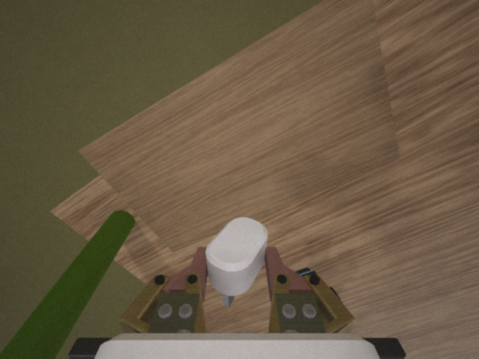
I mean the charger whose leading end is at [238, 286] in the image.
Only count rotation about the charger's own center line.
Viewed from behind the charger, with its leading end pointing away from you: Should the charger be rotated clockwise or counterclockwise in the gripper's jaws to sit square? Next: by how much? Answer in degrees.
counterclockwise, 30°
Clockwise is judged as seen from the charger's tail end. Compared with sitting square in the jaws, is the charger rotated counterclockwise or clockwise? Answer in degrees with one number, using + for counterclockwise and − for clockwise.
-30
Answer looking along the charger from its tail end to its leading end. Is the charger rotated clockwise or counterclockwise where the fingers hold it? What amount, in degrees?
clockwise, 30°
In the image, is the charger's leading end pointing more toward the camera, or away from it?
away
